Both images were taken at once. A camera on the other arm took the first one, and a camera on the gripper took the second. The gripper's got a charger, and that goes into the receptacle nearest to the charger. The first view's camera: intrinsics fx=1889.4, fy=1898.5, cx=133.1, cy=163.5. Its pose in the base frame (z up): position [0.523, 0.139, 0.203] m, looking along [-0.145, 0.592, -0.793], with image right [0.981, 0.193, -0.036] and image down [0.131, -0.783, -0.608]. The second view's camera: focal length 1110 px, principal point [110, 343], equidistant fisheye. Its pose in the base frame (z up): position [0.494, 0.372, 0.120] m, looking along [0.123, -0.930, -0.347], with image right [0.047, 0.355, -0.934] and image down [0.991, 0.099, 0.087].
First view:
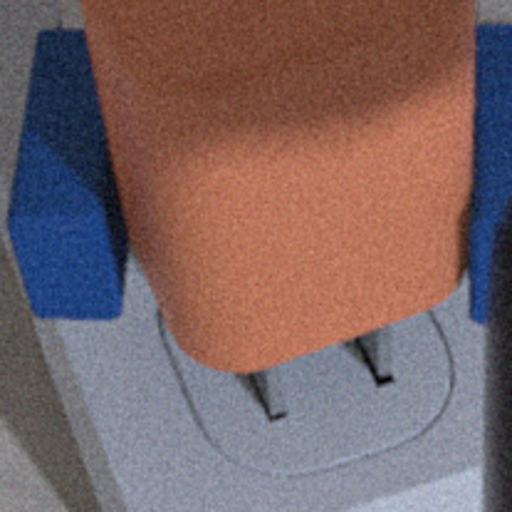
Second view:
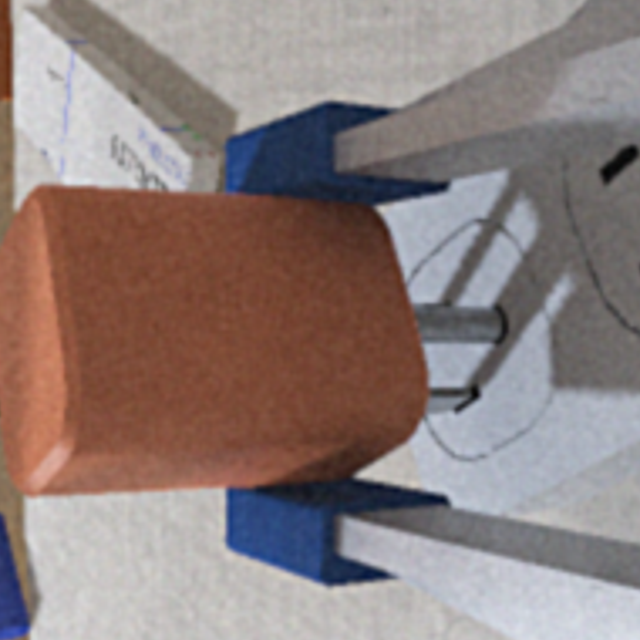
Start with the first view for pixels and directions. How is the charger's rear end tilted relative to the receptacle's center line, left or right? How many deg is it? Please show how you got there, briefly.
Leading end at [304, 337]
50 mm back along its center line: [276, 39]
If it were straight, that would be at [323, 40]
The difference has a component of 47.6 px left
At about 11.02 px/mm, that's 47.6 / 11.02 = 4.3 mm
Its rear end leans asin(4.3 / 50) = 5° that way, so its leading end points right
=> 5° left
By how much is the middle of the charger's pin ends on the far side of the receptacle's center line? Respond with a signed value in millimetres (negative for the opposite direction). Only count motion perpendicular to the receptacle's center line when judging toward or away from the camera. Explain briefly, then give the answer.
The first view: leading end at [304, 337], receptacle at [303, 338]
The second view: leading end at [468, 343], receptacle at [471, 342]
Let g be the gap along the axis, d the offset away from the first view's camera, and s the offset to the right in the first view
s ≈ 0.0 mm
In the first view it looks 0.2 mm out along the axis: 0.53 g + 0.85 d = 0.2
In the second view it looks 0.5 mm out along the axis: 0.78 g - 0.63 d + 0.05 s = 0.5
Solving: g = 0.6 mm, d = -0.1 mm
=> -0.1
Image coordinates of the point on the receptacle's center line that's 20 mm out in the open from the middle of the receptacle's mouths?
[310, 235]
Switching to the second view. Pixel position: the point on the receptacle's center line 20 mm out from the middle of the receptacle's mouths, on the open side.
[352, 355]
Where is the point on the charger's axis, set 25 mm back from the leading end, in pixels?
[315, 343]
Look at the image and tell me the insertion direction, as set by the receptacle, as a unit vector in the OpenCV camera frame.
[0.93, -0.09, 0.35]
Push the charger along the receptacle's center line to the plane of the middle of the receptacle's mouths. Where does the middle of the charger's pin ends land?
[471, 342]
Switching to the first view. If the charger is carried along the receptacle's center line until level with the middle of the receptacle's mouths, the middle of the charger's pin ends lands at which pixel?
[303, 339]
